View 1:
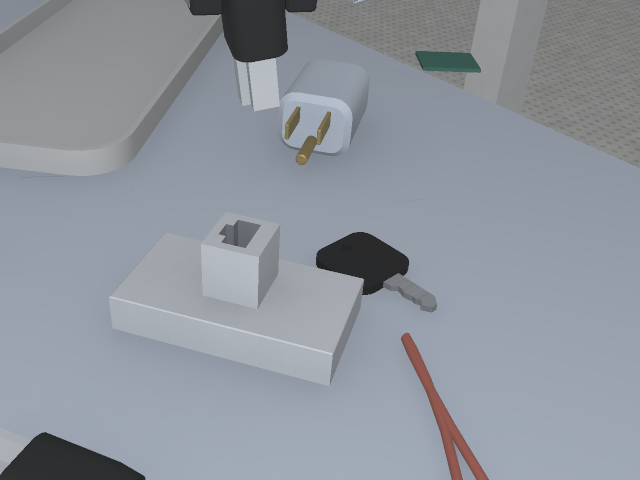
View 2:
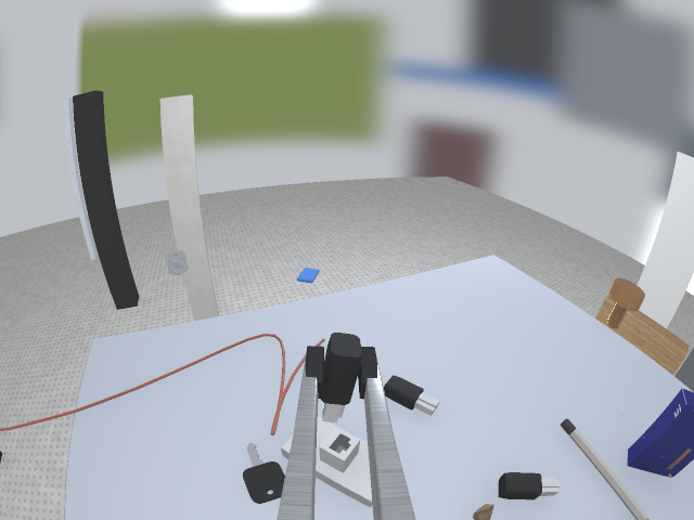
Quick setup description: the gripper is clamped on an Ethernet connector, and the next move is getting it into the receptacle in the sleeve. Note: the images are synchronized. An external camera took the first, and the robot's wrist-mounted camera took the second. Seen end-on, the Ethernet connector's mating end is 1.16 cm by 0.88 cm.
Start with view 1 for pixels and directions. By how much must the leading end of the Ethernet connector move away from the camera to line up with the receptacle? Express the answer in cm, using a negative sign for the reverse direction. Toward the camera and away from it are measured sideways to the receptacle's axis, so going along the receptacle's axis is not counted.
-0.6
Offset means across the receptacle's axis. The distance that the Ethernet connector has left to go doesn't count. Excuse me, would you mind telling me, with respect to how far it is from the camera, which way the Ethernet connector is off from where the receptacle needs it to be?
Too far from the camera
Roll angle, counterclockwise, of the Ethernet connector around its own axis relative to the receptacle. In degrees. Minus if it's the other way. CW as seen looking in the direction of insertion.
34
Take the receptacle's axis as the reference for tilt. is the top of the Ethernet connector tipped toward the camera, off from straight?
yes
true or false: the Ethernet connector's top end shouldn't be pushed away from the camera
false
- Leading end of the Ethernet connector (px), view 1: [261, 97]
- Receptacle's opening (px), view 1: [241, 233]
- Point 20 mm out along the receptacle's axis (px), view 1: [242, 170]
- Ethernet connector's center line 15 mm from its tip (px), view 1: [255, 44]
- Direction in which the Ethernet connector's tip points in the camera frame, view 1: [0.04, 0.72, 0.69]
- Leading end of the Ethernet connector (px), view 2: [329, 413]
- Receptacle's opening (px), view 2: [340, 443]
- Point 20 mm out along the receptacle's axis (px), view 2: [341, 425]
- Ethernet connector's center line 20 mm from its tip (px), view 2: [336, 383]
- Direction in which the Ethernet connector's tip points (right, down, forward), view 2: [-0.18, 0.93, 0.33]
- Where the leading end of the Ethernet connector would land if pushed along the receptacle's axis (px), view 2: [329, 449]
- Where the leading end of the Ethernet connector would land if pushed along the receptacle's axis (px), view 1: [258, 222]
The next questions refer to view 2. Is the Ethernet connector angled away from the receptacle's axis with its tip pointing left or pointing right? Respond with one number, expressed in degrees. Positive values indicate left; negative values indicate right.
8
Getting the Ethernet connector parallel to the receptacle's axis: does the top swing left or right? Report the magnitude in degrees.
8 deg left
